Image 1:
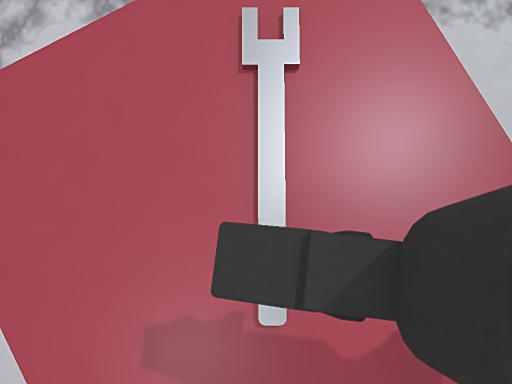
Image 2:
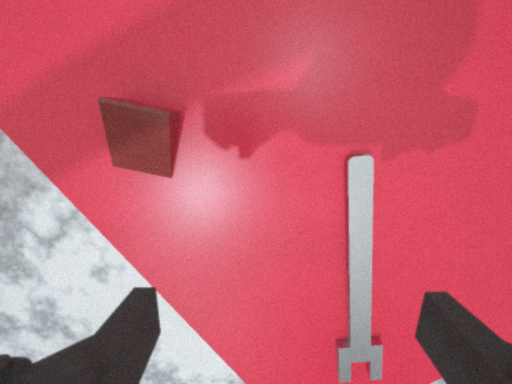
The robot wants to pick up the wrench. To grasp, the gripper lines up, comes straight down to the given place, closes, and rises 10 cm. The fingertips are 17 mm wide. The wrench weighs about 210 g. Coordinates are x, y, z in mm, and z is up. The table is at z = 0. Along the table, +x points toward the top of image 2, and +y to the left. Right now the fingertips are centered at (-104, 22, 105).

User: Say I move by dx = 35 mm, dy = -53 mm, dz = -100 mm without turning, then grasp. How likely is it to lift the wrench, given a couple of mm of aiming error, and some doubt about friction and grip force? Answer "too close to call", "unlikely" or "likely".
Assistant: too close to call

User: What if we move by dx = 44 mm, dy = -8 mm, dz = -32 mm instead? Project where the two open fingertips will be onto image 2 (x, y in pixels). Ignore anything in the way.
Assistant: (198, 145) and (413, 148)

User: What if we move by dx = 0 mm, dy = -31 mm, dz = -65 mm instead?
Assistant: (262, 222) and (411, 224)
